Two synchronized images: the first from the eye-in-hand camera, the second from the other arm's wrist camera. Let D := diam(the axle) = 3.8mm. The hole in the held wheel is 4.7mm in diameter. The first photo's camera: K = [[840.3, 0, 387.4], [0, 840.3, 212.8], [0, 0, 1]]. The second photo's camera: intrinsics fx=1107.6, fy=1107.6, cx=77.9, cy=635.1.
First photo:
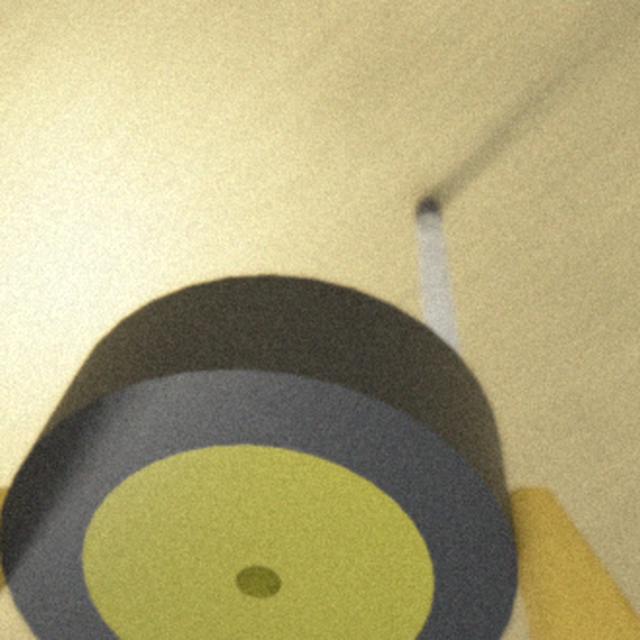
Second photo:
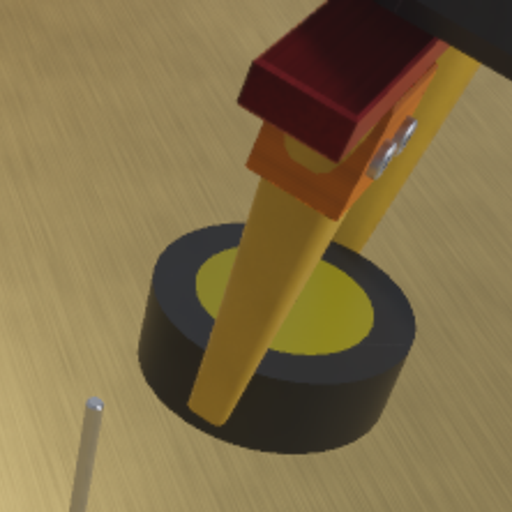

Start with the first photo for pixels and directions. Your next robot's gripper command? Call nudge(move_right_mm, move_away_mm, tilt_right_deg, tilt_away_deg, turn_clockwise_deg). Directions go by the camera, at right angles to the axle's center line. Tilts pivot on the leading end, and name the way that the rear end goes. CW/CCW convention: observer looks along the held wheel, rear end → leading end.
nudge(23.7, 25.3, 2, 0, 0)
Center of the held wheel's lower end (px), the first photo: (283, 459)
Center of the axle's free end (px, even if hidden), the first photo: (465, 569)
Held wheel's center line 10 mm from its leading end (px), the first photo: (270, 523)
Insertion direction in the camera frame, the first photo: [0.00, -0.43, 0.90]
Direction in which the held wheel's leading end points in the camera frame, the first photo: [0.03, -0.43, 0.90]
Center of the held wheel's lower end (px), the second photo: (261, 370)
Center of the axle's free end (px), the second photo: (95, 401)
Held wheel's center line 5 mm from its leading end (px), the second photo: (267, 351)
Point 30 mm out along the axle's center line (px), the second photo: (116, 276)
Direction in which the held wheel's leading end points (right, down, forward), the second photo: [-0.13, 0.62, 0.77]
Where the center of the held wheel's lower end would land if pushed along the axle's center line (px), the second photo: (254, 394)
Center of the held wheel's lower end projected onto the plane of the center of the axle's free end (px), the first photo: (288, 425)
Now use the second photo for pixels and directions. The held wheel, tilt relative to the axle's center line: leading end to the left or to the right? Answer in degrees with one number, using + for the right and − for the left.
-1
